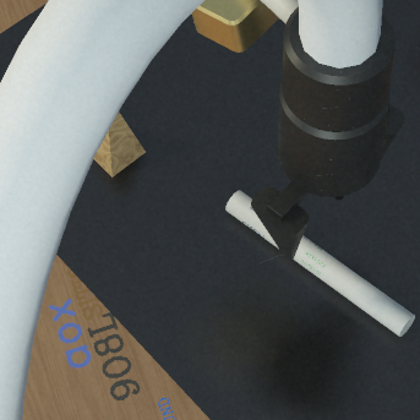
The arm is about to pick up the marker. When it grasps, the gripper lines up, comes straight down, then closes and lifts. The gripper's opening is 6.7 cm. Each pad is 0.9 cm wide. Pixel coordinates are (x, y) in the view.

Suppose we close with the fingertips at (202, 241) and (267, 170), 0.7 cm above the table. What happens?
It's held firmly, and lifts cleanly.
